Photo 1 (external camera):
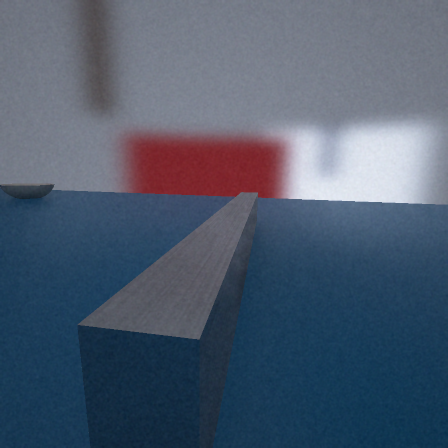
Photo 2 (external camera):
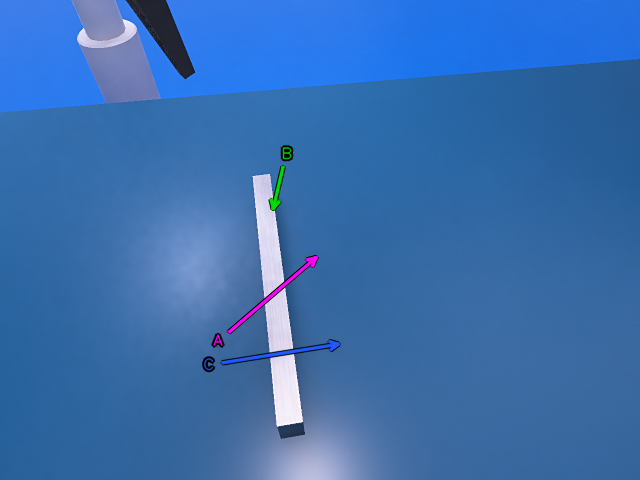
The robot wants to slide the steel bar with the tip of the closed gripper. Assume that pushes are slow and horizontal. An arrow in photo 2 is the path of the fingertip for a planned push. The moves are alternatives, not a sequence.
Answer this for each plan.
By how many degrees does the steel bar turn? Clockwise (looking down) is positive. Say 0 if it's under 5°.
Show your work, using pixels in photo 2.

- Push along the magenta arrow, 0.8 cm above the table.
Center of mass: (274, 283)
Path: (229, 331) to (315, 257)
Looking along the push, its line passes 0.3 cm right of the center of mass.
The fingertip meets that side 37° from head-on, so it slides along it, and the force ends up right of the center of mass.
That turns it counterclockwise.
Answer: -18

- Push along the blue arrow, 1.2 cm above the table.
Center of mass: (274, 283)
Path: (222, 362) to (338, 344)
Looking along the push, its line passes 6.5 cm right of the center of mass.
Pushing on the right turns it counterclockwise.
Answer: -24
